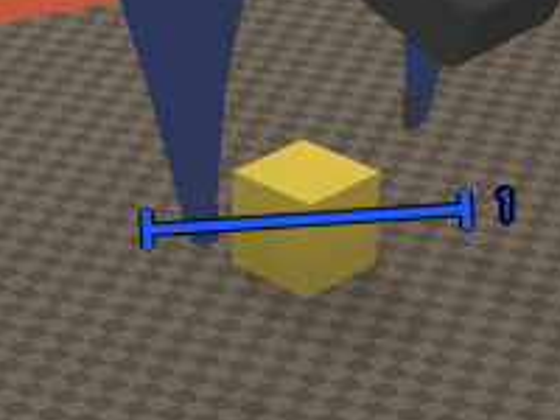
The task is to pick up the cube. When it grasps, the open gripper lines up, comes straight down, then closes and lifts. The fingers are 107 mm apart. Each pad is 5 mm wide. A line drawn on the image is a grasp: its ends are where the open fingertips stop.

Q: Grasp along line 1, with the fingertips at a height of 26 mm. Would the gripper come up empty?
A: Yes
